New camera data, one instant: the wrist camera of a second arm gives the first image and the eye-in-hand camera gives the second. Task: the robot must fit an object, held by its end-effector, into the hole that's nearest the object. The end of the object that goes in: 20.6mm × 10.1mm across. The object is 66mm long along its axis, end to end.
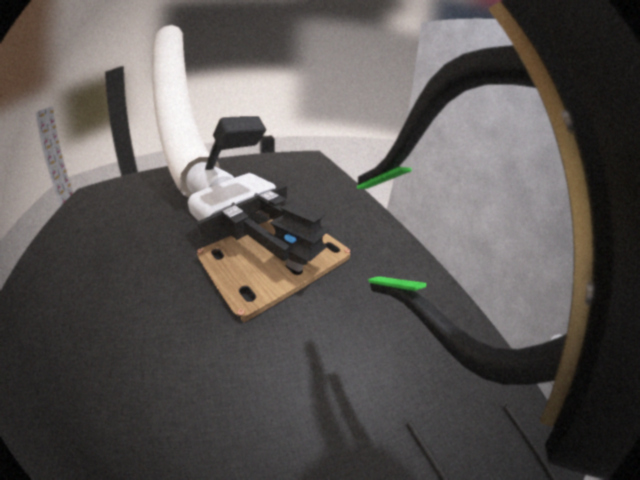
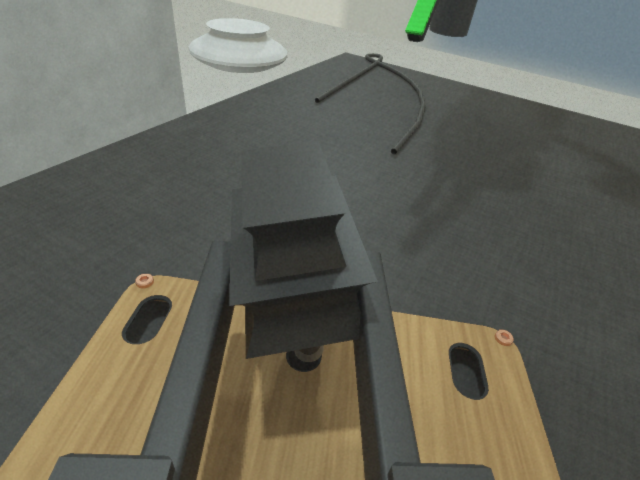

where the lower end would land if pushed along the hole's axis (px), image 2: (306, 343)
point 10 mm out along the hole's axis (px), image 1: (294, 261)
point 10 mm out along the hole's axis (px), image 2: (308, 326)
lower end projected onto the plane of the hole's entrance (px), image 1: (294, 268)
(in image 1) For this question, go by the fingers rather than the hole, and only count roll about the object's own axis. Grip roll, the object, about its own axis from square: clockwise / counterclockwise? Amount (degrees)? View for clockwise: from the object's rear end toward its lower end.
9 degrees counterclockwise
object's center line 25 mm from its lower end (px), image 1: (297, 247)
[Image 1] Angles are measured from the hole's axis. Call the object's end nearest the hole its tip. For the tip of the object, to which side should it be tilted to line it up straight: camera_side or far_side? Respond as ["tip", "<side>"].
["tip", "far_side"]
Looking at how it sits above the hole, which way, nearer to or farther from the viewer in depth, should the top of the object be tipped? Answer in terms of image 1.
Toward the viewer
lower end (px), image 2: (307, 338)
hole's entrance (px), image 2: (306, 343)
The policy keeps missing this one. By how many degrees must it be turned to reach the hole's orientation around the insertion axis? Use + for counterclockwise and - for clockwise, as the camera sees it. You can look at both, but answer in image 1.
-17°
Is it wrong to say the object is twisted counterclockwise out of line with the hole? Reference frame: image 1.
No
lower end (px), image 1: (294, 266)
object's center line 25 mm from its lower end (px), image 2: (300, 290)
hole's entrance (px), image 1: (294, 268)
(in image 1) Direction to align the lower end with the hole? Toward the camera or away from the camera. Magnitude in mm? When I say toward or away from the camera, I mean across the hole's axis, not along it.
0.1 mm away
